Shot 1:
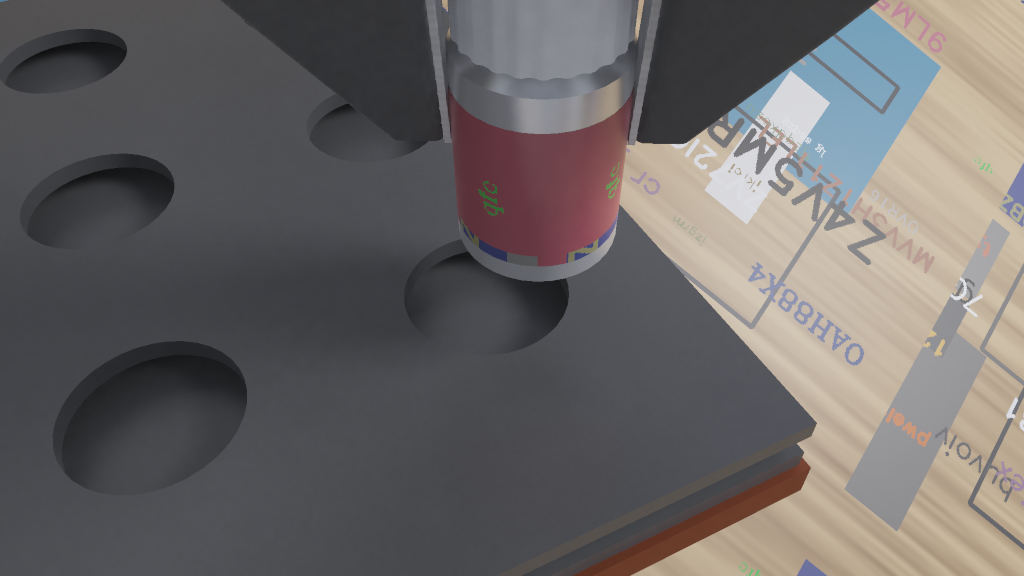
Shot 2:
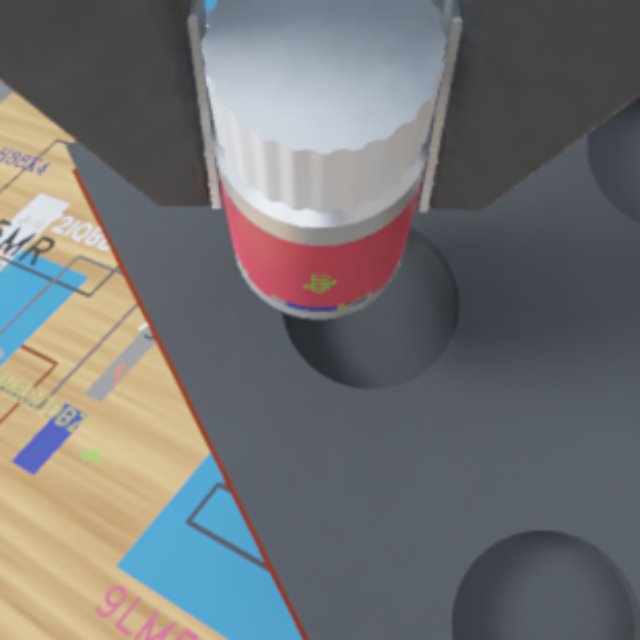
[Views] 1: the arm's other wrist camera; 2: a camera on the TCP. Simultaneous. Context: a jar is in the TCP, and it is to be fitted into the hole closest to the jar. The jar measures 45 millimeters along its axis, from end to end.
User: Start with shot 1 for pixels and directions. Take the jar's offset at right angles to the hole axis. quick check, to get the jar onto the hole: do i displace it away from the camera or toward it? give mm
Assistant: away from the camera, 3.6 mm
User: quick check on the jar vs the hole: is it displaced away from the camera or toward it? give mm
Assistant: toward the camera, 3.6 mm
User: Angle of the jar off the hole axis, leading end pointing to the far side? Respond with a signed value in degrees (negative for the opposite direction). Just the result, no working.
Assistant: +3.2
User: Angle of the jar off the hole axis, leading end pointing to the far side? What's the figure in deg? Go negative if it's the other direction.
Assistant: +3.2
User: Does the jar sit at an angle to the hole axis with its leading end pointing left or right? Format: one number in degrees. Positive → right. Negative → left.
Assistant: 0.0
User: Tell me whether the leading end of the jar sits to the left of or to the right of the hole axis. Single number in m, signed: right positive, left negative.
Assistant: +0.0076
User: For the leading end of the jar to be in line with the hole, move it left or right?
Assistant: Left
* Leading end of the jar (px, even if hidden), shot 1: (537, 232)
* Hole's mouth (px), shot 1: (486, 291)
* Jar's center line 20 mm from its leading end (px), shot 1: (539, 118)
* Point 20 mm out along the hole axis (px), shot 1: (482, 192)
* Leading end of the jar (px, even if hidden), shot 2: (318, 243)
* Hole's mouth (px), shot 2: (370, 302)
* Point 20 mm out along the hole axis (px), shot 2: (380, 259)
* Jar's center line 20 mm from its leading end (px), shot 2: (320, 174)
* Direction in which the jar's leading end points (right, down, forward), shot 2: [0.02, 0.25, 0.97]
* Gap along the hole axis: 0.0157 m
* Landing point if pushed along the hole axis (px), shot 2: (317, 278)
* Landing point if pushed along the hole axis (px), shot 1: (535, 308)
